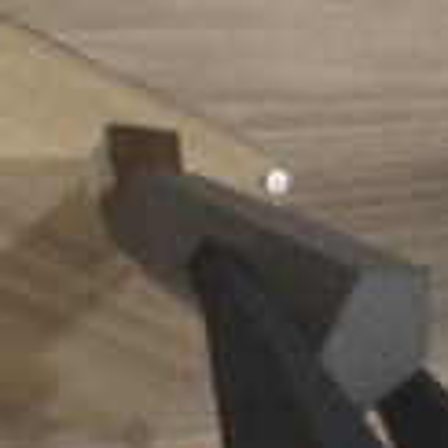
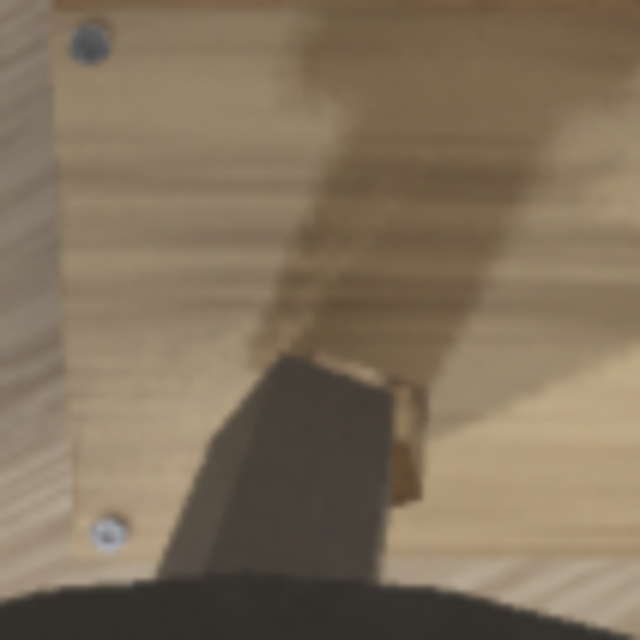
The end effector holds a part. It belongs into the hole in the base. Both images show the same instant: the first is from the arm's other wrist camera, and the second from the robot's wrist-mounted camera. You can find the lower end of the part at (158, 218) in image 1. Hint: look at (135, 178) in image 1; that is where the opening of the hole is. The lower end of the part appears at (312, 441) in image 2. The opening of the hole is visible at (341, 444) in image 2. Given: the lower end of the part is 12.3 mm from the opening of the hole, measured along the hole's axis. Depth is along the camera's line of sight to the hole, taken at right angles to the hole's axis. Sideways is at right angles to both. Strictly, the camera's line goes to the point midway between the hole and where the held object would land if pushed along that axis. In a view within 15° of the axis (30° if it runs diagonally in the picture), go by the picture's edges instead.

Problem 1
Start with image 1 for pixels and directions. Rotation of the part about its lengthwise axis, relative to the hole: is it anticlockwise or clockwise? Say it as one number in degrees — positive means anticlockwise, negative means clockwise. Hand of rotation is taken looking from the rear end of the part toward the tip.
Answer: 0

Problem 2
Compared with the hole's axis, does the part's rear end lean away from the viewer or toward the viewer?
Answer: away

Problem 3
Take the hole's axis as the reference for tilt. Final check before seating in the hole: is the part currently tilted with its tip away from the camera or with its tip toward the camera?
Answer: It is tilted with its tip 8° toward the camera.

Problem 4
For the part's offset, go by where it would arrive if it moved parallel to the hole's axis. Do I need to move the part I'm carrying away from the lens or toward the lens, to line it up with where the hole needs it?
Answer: I need to move it toward the lens.

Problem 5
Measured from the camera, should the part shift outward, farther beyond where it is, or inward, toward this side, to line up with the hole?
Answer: Inward

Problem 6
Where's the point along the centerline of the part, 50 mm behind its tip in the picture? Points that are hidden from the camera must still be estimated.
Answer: (281, 287)

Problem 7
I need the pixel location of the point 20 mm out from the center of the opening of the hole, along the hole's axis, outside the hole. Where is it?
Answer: (162, 192)

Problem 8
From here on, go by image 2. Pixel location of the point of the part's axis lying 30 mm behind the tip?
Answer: (286, 543)

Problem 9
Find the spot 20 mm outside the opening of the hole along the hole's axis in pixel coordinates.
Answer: (350, 504)

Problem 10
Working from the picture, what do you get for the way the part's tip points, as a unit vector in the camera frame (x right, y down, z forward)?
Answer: [0.15, -0.44, 0.89]

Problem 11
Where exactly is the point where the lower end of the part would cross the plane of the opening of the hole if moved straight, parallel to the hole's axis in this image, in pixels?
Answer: (308, 407)

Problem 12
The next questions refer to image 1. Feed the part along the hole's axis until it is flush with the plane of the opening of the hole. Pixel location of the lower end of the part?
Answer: (141, 208)

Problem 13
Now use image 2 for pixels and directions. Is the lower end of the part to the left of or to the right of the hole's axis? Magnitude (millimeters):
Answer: left, 4 mm

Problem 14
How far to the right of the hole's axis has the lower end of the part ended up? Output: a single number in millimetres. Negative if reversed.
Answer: -4
